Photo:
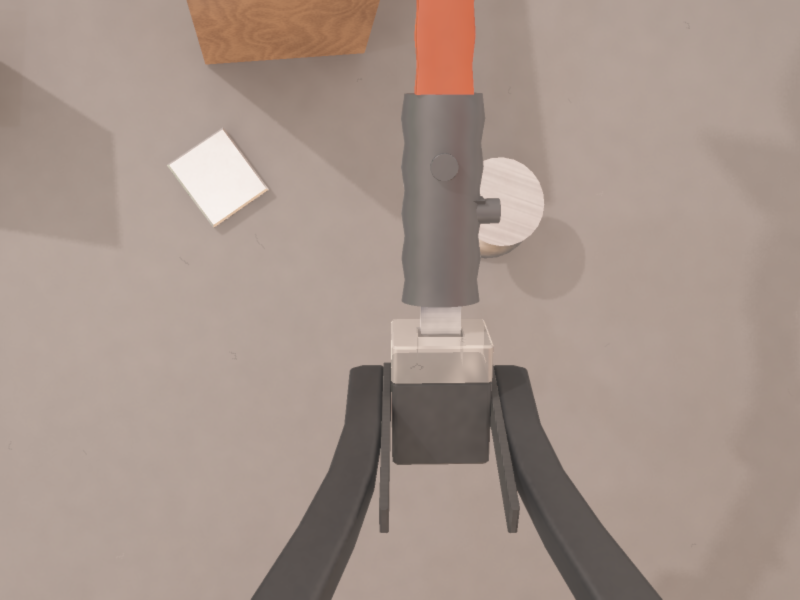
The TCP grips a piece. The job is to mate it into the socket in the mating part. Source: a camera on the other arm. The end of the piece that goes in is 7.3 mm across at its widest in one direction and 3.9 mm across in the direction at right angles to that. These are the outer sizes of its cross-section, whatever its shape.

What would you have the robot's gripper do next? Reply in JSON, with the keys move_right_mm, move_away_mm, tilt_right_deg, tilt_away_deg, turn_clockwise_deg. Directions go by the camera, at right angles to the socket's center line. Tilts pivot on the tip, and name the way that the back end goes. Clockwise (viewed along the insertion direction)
{"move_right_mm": 0.0, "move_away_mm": 0.0, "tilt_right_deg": 0, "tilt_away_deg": 0, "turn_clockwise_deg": 0}
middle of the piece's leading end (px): [440, 330]
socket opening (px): [440, 331]
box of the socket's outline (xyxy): [417, 326, 463, 336]
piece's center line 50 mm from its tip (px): [444, 46]
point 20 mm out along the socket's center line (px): [441, 226]
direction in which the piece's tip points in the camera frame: [0.00, 0.95, 0.32]
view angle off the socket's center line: 69 degrees
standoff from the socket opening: 0.2 mm
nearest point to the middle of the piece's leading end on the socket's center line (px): [440, 330]
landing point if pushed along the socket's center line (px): [440, 331]
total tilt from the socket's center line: 0 degrees
